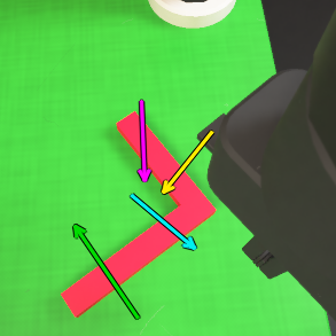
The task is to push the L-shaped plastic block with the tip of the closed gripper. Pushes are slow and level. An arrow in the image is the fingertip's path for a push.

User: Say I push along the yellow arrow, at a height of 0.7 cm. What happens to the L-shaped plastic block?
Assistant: It slides along with almost no turn.
